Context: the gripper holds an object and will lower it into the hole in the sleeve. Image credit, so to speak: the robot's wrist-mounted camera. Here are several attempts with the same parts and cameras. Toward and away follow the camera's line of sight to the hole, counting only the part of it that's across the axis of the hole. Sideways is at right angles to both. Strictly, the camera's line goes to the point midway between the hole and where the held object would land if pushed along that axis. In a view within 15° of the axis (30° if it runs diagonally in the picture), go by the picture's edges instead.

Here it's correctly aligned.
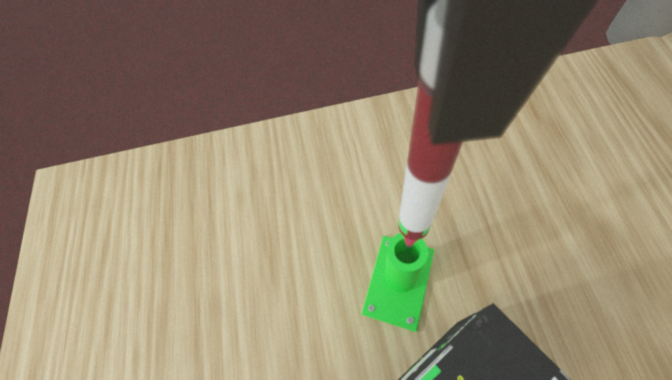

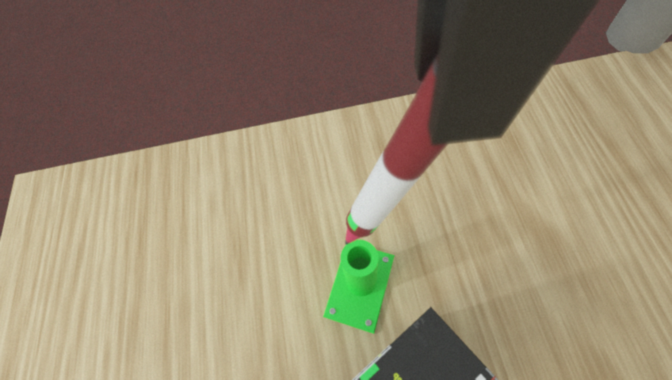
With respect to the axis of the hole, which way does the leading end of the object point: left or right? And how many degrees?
left, 14.4°
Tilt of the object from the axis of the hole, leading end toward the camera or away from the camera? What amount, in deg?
away, 2.7°
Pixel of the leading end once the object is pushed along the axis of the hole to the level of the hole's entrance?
(348, 256)

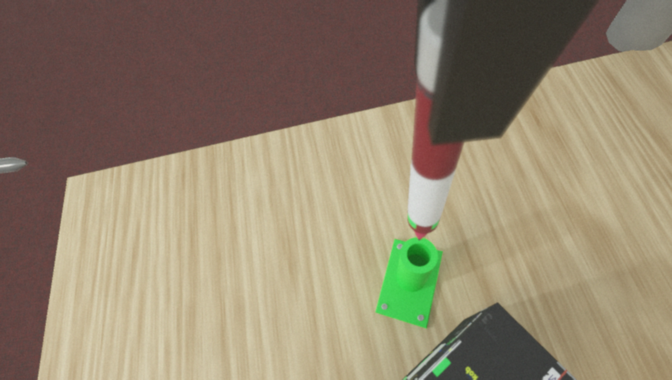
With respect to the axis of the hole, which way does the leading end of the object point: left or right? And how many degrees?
right, 1.5°
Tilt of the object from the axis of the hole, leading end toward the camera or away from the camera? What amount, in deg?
away, 1.9°
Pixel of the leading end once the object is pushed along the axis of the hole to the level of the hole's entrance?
(414, 253)

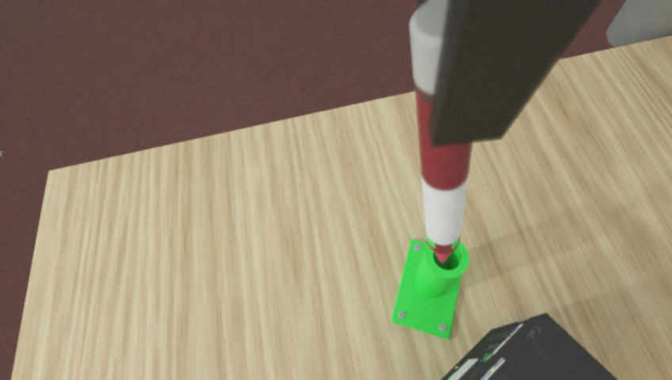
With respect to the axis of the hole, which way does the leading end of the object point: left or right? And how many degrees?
right, 7.8°
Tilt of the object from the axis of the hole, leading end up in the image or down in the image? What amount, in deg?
down, 4.0°
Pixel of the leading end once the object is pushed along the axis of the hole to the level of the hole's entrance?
(441, 264)

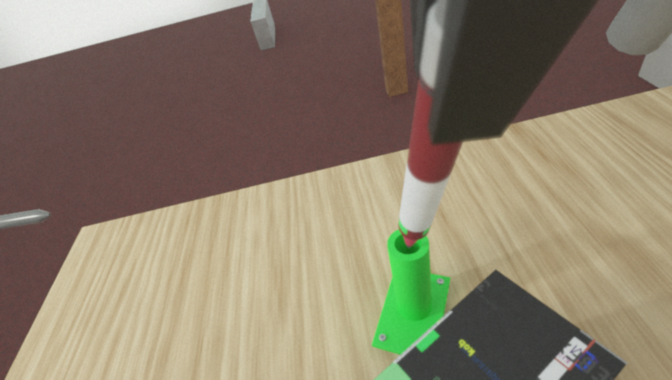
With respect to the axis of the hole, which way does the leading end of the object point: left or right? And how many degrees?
left, 5.9°
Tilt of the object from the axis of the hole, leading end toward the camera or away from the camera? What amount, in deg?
away, 20.7°
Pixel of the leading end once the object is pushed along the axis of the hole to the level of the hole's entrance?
(408, 247)

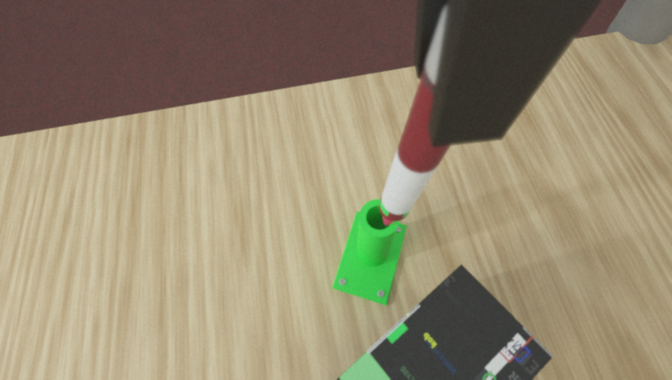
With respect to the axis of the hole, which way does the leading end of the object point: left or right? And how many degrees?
left, 2.9°
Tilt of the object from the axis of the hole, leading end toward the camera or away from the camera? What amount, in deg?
away, 5.0°
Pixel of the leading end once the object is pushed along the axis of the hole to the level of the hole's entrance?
(385, 225)

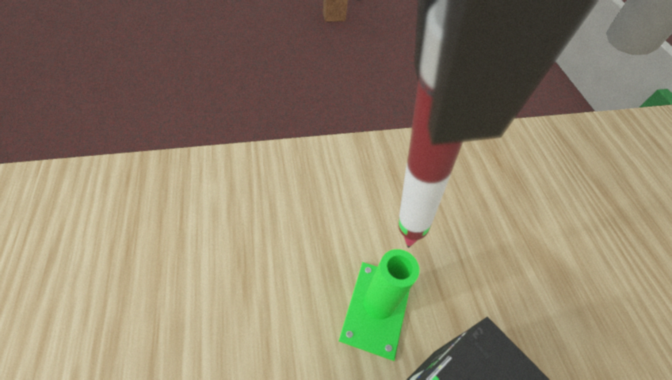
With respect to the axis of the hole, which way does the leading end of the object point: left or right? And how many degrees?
right, 4.0°
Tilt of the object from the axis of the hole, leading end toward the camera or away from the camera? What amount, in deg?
away, 12.8°
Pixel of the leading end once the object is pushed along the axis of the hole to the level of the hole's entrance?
(401, 258)

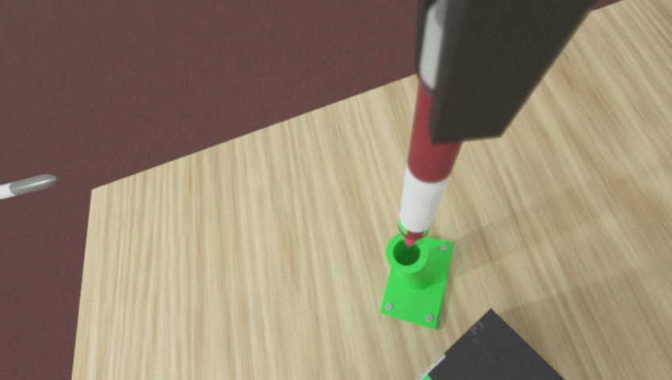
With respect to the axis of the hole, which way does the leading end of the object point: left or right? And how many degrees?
left, 11.1°
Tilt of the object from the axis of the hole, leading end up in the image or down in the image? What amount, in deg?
down, 2.9°
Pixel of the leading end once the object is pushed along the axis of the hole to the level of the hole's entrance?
(408, 246)
